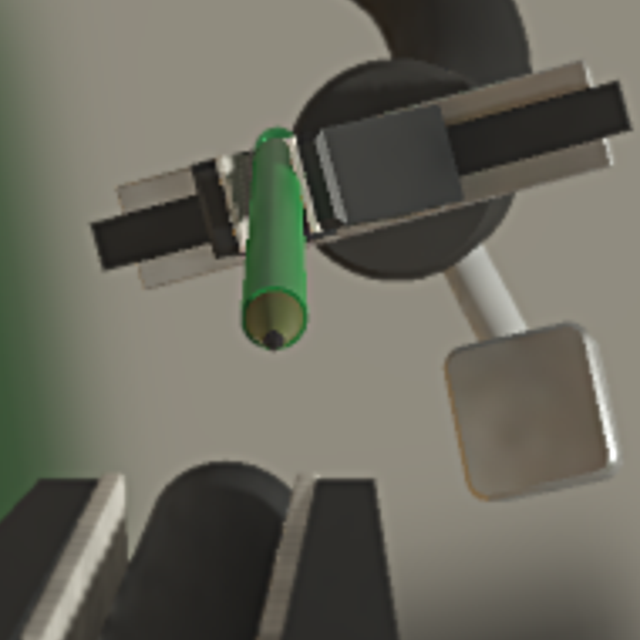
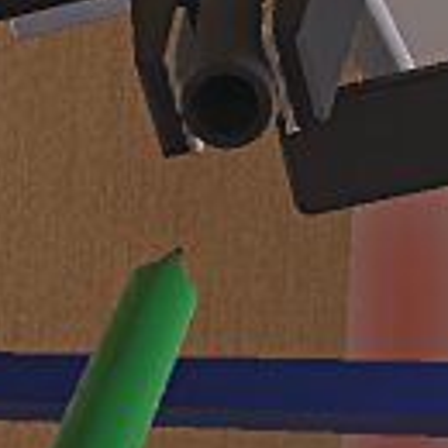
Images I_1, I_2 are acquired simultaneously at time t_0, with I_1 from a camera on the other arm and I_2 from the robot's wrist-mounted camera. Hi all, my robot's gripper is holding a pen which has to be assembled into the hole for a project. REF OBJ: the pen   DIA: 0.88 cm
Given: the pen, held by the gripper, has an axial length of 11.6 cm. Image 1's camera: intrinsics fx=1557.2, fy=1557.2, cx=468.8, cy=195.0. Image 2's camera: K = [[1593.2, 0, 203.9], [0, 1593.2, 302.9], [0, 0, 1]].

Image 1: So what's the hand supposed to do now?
Tilt the pen's back end 6° to the right and 4° toward the viewer, pivoting on its leading end. Shift the pen 1.4 mm to the right and 3.9 mm toward the viewer. Then slide it straight in.
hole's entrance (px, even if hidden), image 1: [229, 534]
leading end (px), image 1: [273, 348]
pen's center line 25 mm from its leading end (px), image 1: [274, 287]
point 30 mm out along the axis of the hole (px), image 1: [270, 399]
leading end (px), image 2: [179, 250]
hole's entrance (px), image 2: [226, 106]
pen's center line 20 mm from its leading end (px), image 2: [146, 329]
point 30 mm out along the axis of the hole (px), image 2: [215, 189]
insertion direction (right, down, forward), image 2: [0.06, -0.49, 0.87]
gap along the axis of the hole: 53.4 mm
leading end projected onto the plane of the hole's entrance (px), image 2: [205, 91]
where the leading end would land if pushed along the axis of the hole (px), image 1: [202, 566]
